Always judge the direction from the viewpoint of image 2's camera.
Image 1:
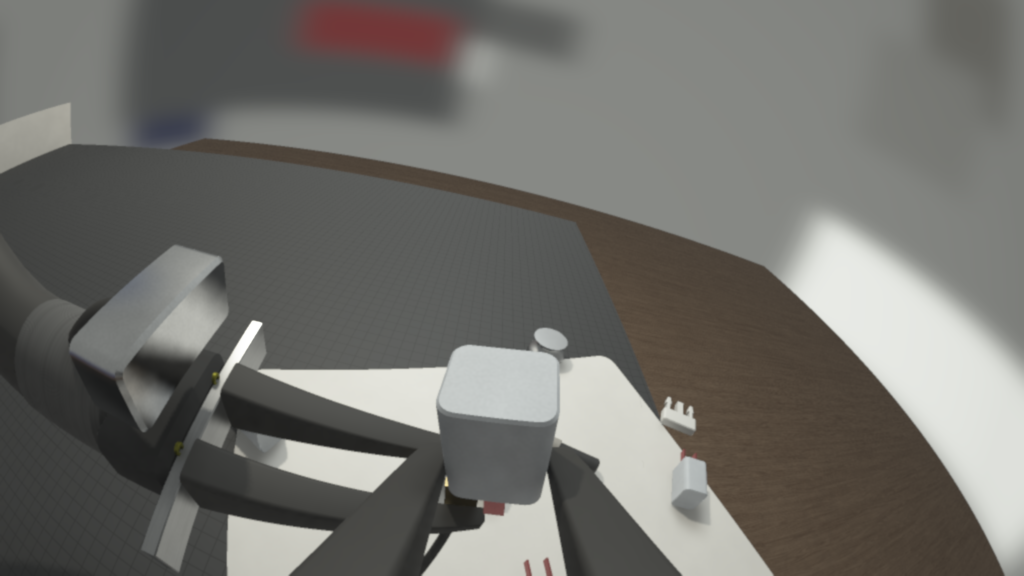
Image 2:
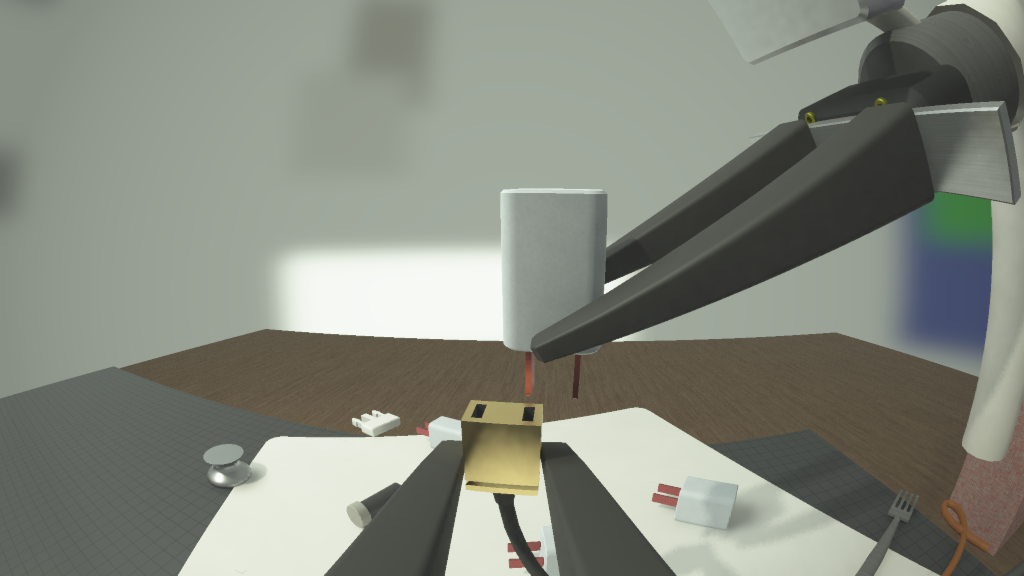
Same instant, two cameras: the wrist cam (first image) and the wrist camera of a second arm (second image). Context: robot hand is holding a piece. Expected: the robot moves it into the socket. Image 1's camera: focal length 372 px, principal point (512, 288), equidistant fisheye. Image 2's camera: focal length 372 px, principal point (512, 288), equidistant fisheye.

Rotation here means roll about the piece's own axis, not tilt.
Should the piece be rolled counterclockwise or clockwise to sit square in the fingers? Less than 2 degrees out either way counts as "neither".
counterclockwise
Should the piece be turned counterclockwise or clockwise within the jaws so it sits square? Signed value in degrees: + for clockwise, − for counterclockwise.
-5.0
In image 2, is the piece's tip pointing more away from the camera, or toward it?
away
